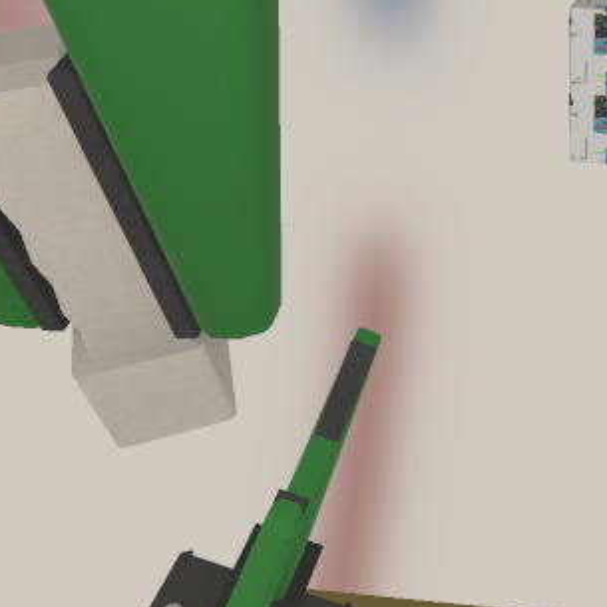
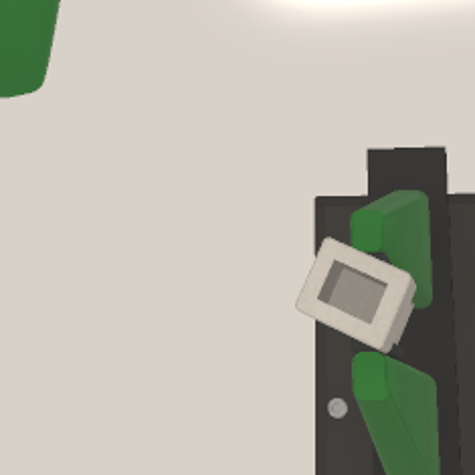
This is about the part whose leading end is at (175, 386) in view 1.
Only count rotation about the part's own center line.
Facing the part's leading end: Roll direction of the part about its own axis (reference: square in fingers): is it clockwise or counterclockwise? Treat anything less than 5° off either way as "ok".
clockwise
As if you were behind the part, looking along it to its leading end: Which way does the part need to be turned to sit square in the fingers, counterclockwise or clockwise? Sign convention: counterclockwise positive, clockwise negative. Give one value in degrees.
-24.6
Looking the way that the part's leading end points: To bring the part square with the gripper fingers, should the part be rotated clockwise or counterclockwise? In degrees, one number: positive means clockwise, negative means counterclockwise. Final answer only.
24.6
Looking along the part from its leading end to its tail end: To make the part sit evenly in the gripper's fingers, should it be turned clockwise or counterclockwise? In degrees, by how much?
counterclockwise, 24.6°
